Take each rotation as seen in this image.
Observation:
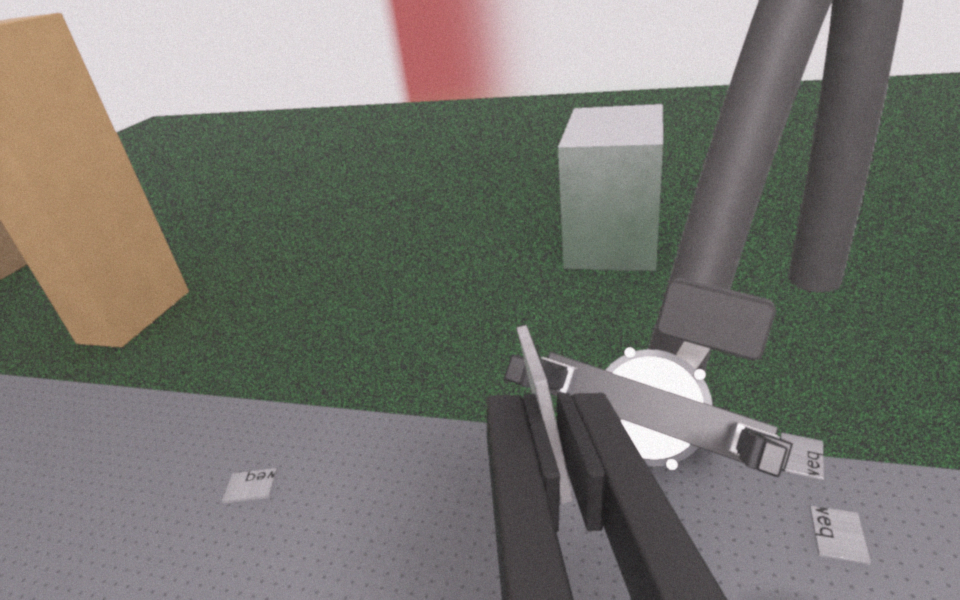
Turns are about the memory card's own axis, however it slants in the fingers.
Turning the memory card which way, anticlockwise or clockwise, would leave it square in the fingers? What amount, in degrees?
clockwise, 13°
